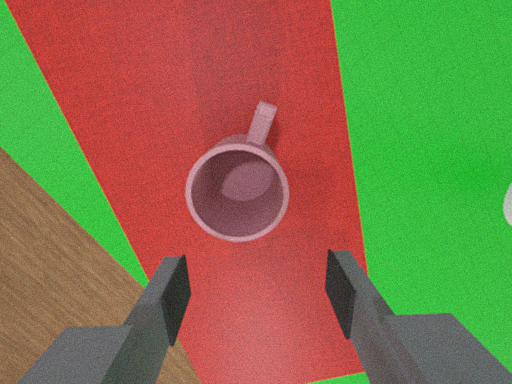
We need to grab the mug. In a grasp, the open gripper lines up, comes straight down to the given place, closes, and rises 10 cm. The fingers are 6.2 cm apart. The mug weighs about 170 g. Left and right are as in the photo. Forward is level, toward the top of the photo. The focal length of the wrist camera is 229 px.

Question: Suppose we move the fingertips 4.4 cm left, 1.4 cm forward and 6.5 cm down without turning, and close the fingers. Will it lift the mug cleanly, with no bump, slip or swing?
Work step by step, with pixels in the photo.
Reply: Open fingertips: (148, 196) and (237, 193)
Their height above the table: 7.1 cm
Way in: clear.
The fingers overlap it by 0.7 cm from their tips.
Width at the pads: 0.5 cm
Once gripped, the pads press on it about 10° from head-on.
Weight: about 170 g
Center of mass: (242, 172), 3.5 cm horizontally from the middle of where it's gripped
The pads can hold that.
Answer: Yes.

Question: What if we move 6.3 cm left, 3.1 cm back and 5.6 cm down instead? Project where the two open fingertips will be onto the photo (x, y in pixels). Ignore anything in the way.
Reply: (125, 260) and (210, 257)

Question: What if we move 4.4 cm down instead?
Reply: (207, 228) and (304, 224)

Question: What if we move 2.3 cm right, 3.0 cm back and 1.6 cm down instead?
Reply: (243, 299) and (352, 295)

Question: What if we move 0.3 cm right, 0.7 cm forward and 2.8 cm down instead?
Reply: (207, 231) and (318, 227)

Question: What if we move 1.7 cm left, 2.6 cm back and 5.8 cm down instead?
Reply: (189, 252) and (274, 249)

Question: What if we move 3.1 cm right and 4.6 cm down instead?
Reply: (256, 227) and (352, 223)

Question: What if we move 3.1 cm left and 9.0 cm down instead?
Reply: (180, 202) and (255, 199)

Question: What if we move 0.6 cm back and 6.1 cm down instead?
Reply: (212, 224) and (299, 221)
